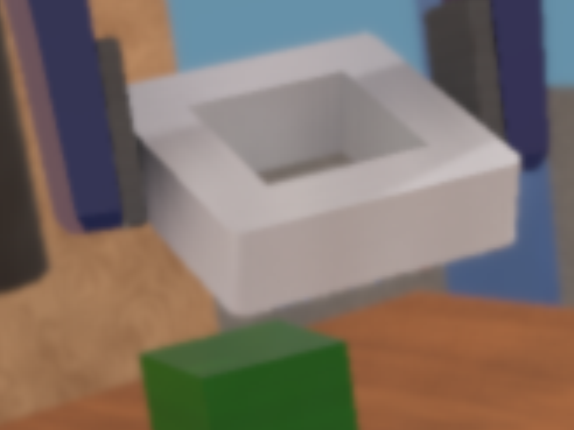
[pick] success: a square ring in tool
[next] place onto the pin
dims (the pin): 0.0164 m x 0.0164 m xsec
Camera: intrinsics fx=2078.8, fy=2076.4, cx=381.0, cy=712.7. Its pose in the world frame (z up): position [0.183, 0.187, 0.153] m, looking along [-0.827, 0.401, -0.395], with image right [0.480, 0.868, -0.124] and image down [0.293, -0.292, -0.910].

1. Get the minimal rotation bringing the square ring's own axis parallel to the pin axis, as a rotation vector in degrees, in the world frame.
[-2, -21, 0]

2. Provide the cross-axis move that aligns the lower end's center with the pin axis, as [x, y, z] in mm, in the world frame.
[-2.2, -8.6, 0.0]

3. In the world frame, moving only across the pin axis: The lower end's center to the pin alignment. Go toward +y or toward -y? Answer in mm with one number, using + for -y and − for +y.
8.6

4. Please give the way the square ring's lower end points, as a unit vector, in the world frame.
[-0.36, 0.04, -0.93]

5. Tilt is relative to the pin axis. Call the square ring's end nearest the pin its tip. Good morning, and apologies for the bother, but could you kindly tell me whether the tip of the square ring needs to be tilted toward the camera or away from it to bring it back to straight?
Toward

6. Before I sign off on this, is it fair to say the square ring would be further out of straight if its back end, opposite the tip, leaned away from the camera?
No

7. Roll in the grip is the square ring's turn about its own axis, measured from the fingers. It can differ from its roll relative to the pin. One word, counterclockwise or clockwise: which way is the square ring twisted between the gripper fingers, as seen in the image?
counterclockwise

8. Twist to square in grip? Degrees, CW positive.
+11°

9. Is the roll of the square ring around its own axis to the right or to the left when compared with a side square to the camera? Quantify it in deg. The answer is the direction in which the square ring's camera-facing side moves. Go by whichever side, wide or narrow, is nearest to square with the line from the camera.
right, 27°

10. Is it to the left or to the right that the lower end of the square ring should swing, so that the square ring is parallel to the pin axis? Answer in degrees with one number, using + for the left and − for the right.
-7

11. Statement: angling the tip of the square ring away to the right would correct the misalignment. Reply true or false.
true

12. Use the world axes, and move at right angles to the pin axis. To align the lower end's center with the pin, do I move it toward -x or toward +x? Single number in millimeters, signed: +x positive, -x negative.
-2.2

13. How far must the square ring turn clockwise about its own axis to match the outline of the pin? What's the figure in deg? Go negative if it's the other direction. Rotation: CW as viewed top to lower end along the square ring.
-1

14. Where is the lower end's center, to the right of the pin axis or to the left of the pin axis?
right
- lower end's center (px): [306, 208]
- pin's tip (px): [240, 347]
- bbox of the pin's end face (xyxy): [138, 319, 347, 377]
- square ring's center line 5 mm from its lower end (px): [306, 163]
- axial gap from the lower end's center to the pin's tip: 12.8 mm
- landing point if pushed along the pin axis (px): [323, 332]
